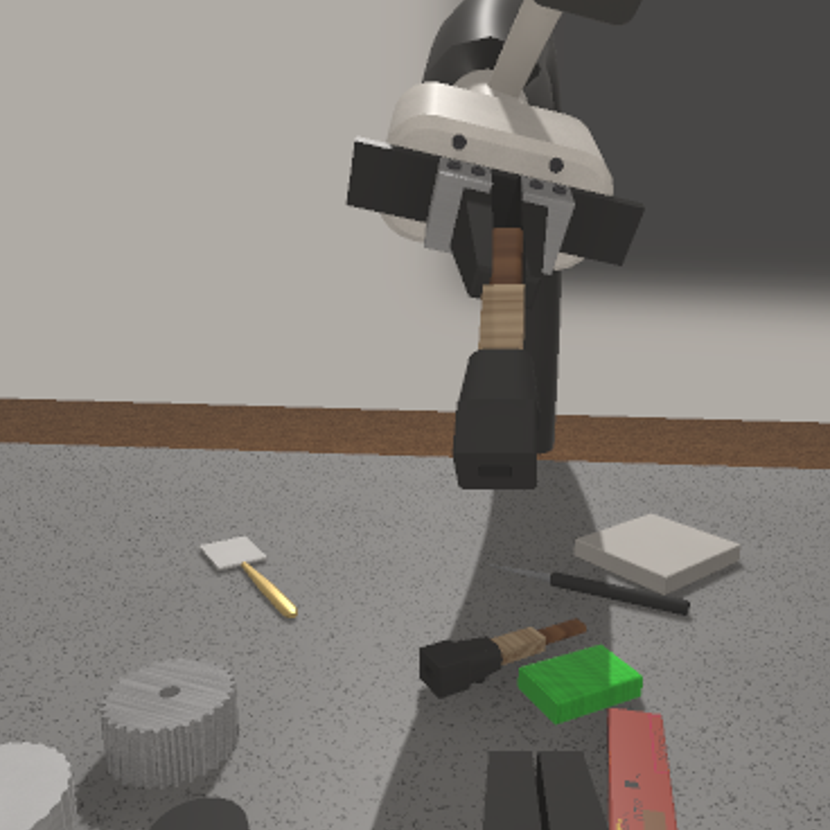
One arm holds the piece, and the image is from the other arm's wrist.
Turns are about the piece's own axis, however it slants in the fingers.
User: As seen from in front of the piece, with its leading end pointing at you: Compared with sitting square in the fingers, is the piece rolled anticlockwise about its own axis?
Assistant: yes
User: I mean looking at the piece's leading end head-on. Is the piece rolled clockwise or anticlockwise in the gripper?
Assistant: anticlockwise
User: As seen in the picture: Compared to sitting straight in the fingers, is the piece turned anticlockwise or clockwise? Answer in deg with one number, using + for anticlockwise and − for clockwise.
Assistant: 18.5
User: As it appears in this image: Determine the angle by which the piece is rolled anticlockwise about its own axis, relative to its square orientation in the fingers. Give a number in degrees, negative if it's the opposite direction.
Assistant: 18.5
